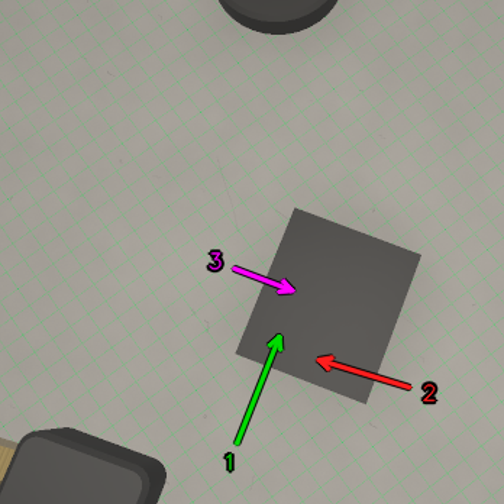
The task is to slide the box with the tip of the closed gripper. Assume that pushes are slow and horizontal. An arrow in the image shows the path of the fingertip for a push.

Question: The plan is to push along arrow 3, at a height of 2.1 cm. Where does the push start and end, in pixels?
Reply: From (234, 268) to (292, 290)

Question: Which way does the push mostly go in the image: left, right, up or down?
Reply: right

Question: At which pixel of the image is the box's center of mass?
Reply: (330, 306)

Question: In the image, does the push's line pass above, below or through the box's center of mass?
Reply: Through it

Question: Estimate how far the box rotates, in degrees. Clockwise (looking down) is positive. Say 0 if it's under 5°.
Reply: 0
